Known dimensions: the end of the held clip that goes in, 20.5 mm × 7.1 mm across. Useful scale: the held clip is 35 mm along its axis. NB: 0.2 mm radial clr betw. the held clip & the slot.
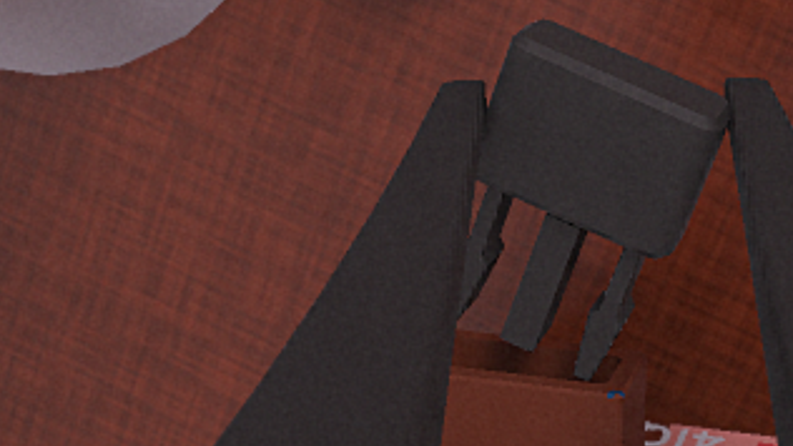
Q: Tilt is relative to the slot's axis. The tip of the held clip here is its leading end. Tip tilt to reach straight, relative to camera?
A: 6.2° toward the camera.
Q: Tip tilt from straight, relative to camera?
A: 6.2° away from the camera.
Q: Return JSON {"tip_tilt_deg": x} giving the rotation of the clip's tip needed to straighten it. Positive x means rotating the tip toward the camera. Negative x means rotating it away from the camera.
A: {"tip_tilt_deg": 6.2}
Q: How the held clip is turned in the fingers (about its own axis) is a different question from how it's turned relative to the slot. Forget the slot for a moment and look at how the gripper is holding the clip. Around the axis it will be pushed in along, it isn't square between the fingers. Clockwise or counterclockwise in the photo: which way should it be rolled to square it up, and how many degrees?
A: counterclockwise, 16.5 degrees
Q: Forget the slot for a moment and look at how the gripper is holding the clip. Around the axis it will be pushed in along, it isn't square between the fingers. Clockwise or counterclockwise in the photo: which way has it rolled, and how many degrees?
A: clockwise, 16.5 degrees
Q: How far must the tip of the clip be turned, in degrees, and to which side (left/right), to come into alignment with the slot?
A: 18.3 degrees, right
